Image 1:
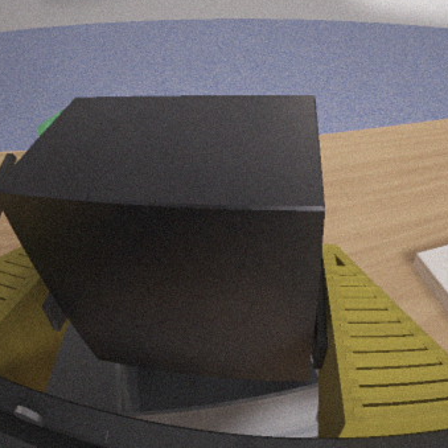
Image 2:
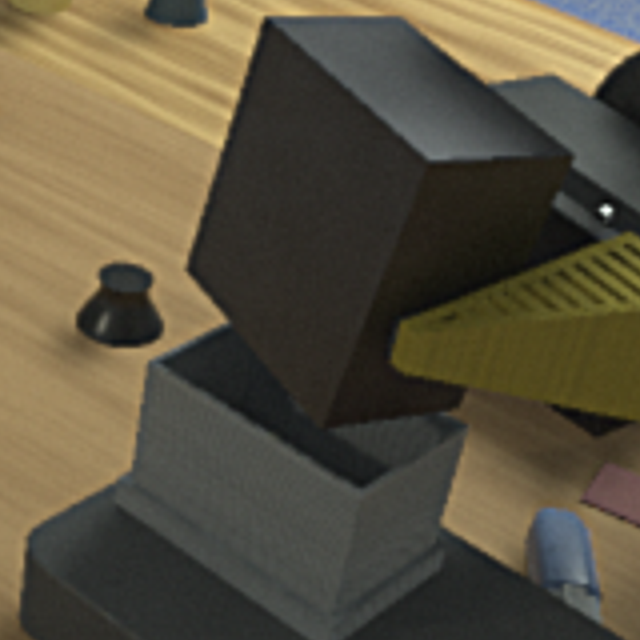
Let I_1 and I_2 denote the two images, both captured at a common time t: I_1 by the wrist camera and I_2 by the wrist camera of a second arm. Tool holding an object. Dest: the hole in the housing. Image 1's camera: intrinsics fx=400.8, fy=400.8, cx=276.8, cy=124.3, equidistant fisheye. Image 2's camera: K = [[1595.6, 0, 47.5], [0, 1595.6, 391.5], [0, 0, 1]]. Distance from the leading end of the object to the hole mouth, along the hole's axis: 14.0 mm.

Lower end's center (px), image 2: x=316, y=339
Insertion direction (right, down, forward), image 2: [-0.08, 0.81, 0.58]
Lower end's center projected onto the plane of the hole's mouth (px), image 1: x=210, y=348
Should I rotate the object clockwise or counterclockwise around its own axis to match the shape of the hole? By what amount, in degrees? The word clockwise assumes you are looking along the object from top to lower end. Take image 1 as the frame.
18 degrees counterclockwise
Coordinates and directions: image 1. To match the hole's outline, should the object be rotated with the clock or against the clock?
against
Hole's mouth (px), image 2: x=306, y=393
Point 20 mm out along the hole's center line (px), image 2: x=324, y=311
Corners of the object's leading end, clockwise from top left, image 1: x=131, y=266, x=307, y=276, x=308, y=381, x=98, y=360
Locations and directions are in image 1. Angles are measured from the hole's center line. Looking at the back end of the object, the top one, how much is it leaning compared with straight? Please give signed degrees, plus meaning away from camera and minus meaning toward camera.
-5°
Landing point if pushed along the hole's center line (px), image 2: x=303, y=395
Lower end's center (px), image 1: x=207, y=320
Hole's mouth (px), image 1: x=212, y=352
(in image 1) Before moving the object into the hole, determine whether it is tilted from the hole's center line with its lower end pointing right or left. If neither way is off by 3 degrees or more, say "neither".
Right
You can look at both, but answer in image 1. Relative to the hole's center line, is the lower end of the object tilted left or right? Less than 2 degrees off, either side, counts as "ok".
Right
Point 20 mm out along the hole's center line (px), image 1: x=207, y=310
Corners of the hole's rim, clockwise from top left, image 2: x=156, y=361, x=259, y=309, x=461, y=425, x=360, y=490
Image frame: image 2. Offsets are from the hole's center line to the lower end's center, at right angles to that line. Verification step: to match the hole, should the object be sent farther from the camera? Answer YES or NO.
YES
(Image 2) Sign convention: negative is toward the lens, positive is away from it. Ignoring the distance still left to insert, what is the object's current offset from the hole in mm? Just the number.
-1.3
